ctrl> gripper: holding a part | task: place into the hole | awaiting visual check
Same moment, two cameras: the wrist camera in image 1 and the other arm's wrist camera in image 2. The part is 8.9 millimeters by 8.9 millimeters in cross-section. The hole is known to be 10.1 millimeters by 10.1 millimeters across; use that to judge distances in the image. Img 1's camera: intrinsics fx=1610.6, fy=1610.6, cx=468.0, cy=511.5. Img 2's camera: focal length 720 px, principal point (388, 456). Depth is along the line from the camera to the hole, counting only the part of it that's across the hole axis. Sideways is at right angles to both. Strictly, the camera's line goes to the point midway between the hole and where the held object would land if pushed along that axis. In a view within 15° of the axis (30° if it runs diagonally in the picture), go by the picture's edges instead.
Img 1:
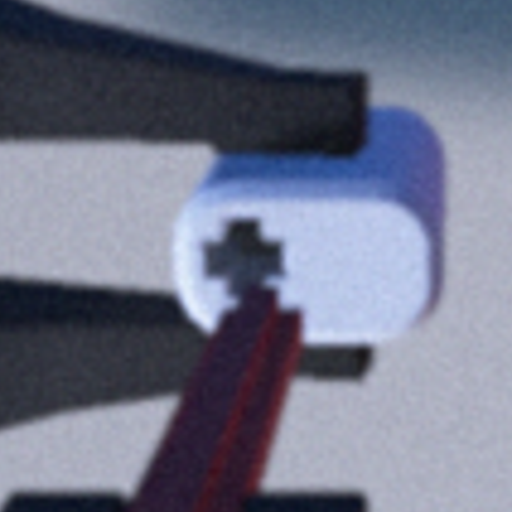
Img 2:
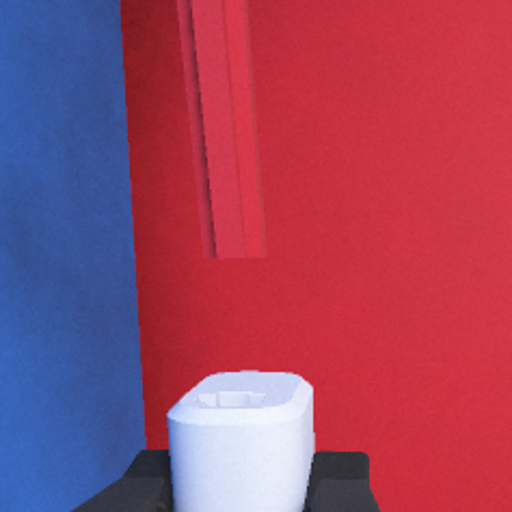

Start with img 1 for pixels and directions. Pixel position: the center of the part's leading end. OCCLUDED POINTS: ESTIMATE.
(264, 323)
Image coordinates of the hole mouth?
(244, 258)
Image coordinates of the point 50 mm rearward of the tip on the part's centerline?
(200, 489)
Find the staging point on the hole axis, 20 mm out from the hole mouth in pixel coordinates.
(223, 310)
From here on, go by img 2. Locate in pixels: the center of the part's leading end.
(236, 257)
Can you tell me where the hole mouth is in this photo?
(229, 398)
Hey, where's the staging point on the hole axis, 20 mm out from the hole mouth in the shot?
(222, 264)
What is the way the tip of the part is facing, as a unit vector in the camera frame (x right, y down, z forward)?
[0.03, 0.96, 0.29]
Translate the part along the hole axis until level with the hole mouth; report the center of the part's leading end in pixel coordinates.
(242, 392)
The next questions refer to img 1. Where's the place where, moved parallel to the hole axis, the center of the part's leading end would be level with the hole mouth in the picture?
(282, 268)
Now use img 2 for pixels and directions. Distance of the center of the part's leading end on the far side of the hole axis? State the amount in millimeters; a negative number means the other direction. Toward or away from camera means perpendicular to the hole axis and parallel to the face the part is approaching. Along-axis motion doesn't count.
4.3
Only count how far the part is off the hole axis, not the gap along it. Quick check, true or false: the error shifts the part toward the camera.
False
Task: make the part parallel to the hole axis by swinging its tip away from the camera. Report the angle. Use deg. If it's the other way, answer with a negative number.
1
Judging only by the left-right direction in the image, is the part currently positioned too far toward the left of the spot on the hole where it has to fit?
No
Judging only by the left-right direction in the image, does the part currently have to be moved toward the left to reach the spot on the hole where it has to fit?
Yes
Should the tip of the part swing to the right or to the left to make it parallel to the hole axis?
left
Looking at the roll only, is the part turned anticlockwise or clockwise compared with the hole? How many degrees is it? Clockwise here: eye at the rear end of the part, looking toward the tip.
0°
